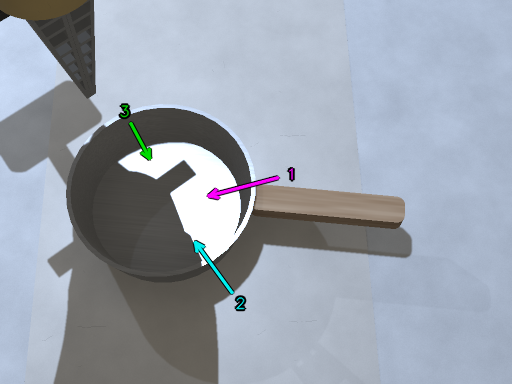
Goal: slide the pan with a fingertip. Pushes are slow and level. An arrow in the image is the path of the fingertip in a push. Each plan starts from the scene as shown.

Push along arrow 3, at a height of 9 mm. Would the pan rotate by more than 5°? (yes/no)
no

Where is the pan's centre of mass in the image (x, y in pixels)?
(175, 201)

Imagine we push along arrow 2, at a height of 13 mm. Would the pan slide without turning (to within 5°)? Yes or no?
Yes
